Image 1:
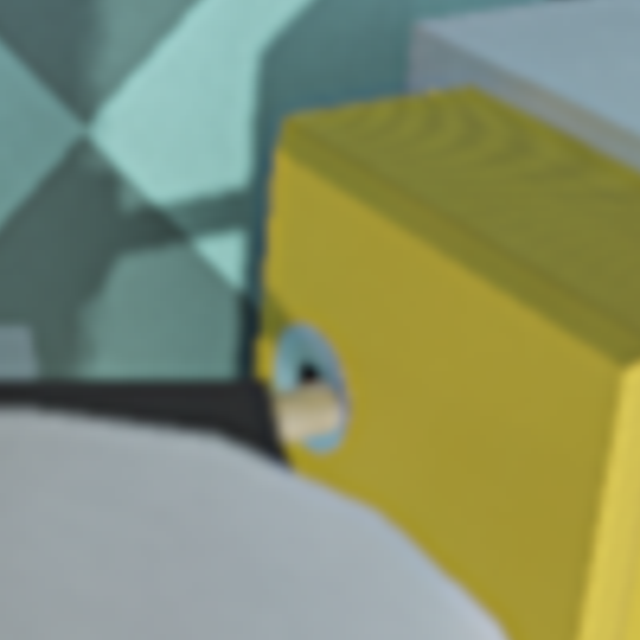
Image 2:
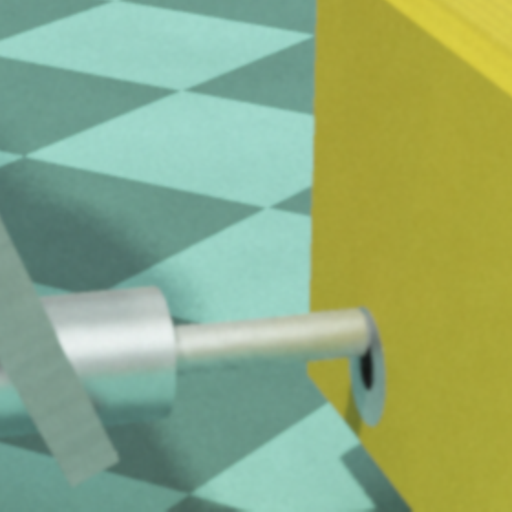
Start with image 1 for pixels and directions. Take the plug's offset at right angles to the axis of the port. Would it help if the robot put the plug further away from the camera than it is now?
Yes
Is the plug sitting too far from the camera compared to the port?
No
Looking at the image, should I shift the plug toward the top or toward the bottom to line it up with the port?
Shift it toward the top of the image.
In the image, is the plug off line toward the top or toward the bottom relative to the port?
Toward the bottom
